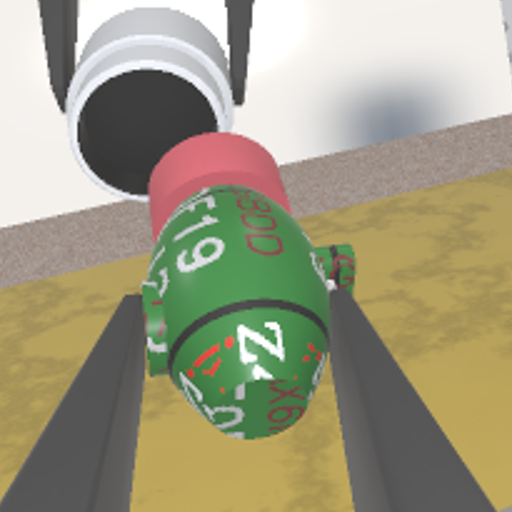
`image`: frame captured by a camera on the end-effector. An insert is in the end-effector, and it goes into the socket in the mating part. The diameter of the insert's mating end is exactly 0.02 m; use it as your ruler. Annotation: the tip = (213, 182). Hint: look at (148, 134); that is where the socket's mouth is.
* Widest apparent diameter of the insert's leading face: 125 px
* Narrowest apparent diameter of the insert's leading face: 94 px
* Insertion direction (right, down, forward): [-0.05, -0.37, 0.93]
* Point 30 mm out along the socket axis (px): (136, 240)
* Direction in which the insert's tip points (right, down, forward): [-0.16, -0.55, 0.82]
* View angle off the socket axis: 26 deg
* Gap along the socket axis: 6.8 mm
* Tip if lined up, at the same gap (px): (146, 154)
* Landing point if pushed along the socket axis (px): (212, 161)

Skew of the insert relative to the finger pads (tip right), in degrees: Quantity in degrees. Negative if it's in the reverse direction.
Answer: -8

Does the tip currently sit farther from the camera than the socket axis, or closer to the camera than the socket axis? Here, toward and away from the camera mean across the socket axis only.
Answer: Farther

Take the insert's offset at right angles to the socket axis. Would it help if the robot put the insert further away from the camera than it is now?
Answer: No

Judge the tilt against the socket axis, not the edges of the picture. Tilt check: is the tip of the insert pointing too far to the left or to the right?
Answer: left

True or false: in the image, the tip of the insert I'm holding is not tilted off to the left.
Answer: False

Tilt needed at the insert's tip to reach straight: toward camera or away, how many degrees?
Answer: Away, 11°

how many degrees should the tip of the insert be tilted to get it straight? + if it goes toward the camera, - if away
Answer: -11°
